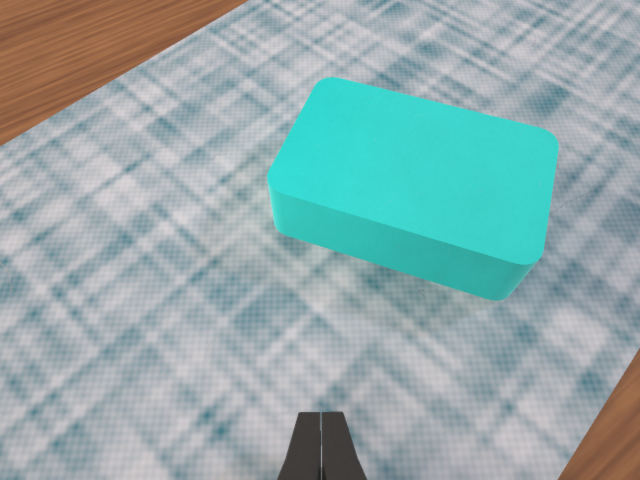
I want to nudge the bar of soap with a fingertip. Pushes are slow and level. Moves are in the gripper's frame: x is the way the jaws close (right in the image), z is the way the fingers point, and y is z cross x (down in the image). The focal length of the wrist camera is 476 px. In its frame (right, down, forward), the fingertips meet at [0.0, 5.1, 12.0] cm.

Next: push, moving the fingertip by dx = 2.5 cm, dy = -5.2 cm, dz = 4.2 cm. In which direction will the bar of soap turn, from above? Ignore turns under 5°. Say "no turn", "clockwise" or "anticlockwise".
no turn
